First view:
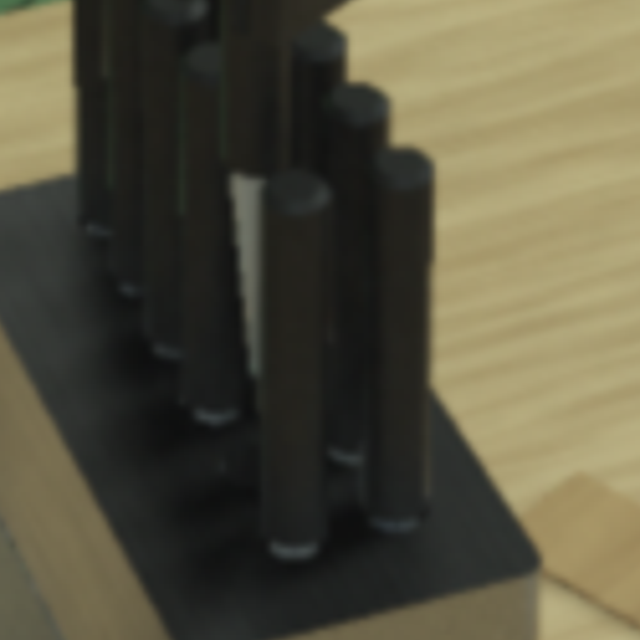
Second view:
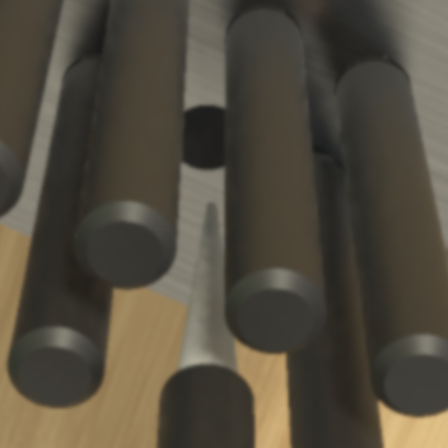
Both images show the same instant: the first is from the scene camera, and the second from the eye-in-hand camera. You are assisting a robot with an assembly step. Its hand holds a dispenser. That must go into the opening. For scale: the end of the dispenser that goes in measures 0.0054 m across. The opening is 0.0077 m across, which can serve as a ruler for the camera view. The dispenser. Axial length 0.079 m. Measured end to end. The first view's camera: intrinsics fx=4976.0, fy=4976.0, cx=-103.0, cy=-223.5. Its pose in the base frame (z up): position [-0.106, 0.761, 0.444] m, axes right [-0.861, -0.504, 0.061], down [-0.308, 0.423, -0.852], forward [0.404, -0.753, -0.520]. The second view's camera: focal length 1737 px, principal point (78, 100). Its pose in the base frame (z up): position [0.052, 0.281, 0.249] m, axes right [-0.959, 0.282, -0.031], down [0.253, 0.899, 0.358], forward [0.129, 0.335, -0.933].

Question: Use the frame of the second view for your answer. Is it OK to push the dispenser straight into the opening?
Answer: Yes. It's lined up and straight, so guide it straight in.

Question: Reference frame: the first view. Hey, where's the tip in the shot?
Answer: (257, 374)

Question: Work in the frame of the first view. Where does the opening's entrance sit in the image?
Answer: (253, 465)

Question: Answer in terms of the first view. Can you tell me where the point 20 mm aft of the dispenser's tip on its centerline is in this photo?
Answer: (256, 233)

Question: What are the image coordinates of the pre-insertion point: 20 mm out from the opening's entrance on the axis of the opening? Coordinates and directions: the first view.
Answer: (253, 329)

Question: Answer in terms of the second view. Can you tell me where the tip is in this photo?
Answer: (211, 206)

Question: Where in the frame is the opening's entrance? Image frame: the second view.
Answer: (207, 137)

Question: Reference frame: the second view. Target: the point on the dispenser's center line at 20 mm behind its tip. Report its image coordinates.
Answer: (208, 326)

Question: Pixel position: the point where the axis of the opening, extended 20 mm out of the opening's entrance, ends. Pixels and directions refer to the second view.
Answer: (204, 240)

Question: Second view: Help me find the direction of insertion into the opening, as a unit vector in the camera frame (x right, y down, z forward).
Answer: [0.08, -0.45, 0.89]

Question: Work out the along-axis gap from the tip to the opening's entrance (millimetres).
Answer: 13.9 mm

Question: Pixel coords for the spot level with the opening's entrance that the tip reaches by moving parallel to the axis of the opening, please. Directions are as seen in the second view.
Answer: (212, 138)

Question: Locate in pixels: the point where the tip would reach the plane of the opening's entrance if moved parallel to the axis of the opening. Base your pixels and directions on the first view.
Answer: (257, 467)
